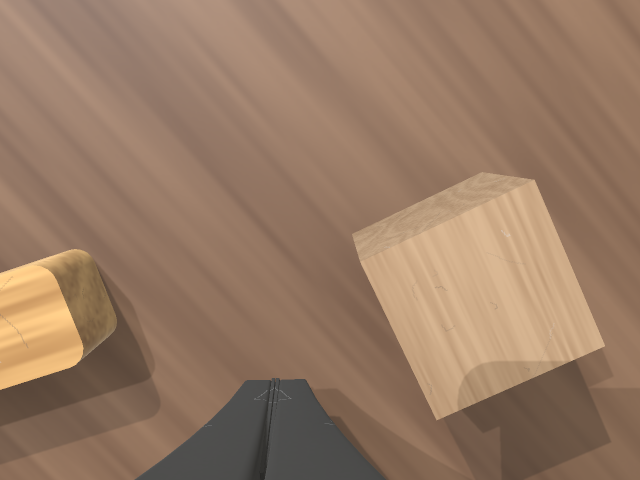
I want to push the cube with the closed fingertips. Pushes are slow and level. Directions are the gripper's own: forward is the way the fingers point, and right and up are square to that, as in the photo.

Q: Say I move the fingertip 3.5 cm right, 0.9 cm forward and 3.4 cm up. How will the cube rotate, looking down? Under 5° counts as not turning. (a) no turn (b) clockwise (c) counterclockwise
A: b

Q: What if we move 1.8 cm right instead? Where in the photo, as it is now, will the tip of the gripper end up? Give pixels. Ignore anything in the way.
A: (357, 398)

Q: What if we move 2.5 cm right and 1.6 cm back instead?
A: (399, 451)

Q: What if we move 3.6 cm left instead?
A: (114, 403)
